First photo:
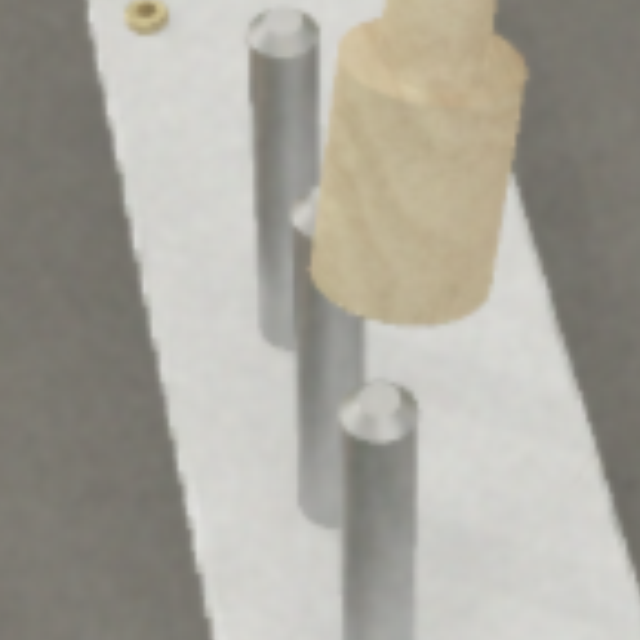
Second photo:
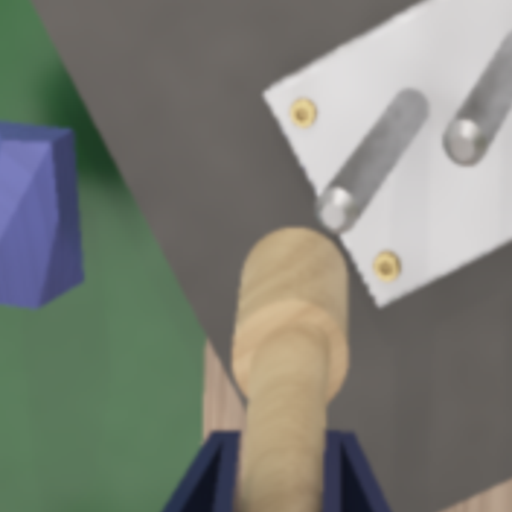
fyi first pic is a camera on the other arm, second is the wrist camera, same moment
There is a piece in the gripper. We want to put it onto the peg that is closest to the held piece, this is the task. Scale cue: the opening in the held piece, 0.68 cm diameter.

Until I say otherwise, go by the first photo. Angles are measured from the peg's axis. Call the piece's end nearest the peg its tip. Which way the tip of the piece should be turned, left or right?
It should be turned to the right.
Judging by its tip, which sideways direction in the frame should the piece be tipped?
Right
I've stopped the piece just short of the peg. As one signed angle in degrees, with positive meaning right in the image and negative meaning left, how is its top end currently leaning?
7°
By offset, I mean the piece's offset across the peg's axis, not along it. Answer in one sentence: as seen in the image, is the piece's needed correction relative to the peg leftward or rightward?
Its needed correction is leftward.
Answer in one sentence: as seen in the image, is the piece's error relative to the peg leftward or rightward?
Its error is rightward.
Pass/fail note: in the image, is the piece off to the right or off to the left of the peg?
Off to the right
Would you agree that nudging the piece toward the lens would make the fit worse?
Yes
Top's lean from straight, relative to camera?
17° away from the camera.
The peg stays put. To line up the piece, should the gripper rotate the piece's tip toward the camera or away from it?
Rotate the tip 17° away from the camera.
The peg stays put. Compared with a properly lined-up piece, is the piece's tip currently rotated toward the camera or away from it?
The tip is rotated 17° toward the camera.
